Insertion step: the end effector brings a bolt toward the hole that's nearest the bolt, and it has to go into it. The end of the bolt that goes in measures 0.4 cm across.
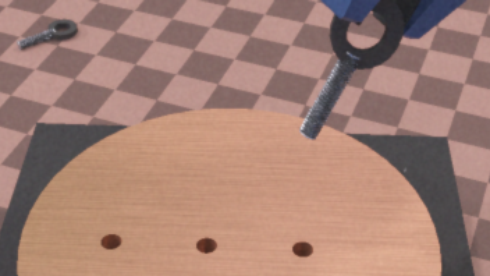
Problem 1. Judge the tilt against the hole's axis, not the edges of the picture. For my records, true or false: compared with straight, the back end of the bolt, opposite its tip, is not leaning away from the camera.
False
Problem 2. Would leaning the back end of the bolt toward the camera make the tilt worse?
No
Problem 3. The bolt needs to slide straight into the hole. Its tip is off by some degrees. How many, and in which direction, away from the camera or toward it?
16 degrees, toward the camera.
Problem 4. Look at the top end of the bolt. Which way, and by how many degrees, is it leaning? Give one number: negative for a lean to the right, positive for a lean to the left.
-22°
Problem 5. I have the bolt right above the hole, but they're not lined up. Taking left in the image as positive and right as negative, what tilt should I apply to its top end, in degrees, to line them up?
22°
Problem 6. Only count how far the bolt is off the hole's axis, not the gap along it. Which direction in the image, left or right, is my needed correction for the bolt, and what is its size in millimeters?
Right, 2.1 mm
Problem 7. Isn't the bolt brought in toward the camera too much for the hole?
No
